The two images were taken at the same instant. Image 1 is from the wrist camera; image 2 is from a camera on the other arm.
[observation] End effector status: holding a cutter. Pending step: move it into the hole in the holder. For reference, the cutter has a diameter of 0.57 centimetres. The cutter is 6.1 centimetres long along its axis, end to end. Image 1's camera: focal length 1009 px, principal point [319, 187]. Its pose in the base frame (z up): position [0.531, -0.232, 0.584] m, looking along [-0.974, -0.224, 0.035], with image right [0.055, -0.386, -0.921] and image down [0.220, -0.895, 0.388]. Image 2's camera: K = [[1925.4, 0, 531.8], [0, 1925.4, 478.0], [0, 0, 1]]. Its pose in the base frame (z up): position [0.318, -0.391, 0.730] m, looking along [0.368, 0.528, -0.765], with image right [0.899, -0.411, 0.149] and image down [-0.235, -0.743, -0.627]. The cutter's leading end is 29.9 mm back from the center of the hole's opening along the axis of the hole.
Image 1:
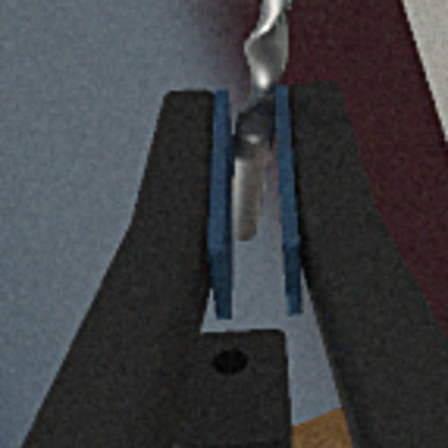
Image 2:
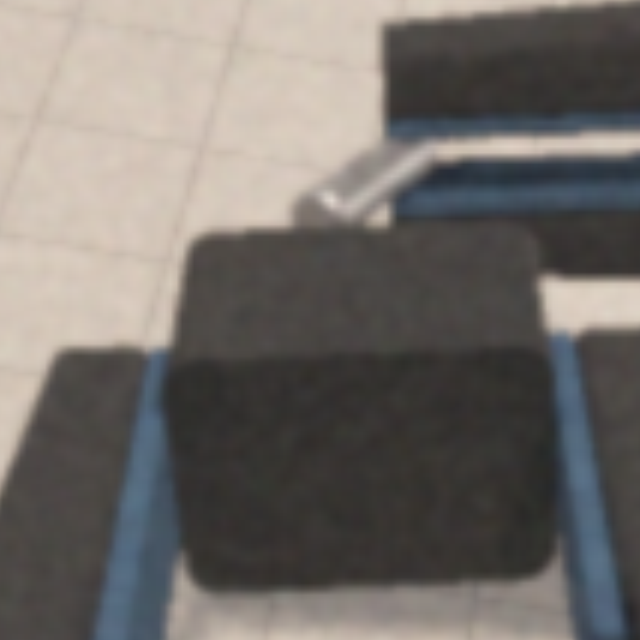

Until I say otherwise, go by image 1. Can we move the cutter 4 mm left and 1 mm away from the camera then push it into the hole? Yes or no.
No. Tilt the cutter's rear end 7° left and 21° away from the camera, pivoting on its leading end. Then make that move, and slide it straight in.
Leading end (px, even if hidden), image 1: [240, 228]
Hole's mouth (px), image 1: [230, 359]
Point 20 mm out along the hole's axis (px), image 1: [220, 273]
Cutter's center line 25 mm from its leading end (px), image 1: [254, 133]
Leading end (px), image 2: [315, 221]
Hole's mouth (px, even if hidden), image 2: [291, 336]
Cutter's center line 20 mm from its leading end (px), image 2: [388, 167]
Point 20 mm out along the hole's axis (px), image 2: [298, 226]
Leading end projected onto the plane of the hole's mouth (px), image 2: [306, 383]
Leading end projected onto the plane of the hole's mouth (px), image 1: [253, 361]
